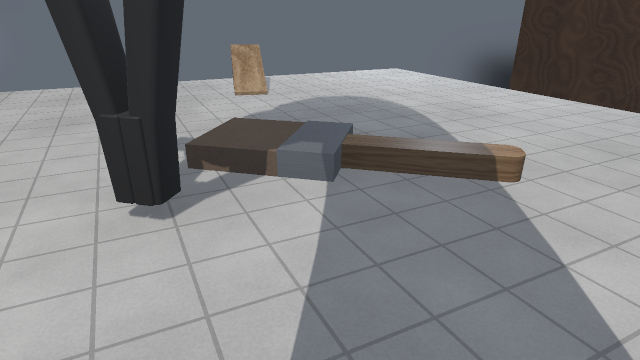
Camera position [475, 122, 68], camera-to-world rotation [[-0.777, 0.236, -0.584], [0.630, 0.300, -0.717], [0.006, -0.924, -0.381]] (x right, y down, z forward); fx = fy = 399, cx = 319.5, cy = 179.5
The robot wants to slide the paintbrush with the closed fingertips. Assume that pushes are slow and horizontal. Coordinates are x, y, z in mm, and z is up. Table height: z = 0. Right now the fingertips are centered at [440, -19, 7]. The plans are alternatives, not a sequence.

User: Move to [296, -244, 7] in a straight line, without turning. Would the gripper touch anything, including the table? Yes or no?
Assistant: Yes

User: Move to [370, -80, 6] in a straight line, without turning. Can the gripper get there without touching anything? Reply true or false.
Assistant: false

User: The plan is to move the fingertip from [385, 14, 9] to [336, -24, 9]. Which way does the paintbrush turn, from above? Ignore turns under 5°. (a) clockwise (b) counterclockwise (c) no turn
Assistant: b

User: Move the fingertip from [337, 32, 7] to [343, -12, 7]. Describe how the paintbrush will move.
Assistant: It slides, and turns counterclockwise by about 15° (seen from above).

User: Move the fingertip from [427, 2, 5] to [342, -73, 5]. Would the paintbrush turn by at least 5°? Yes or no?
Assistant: Yes

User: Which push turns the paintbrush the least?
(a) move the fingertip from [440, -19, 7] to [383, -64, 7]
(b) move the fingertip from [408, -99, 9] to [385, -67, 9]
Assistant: (b)
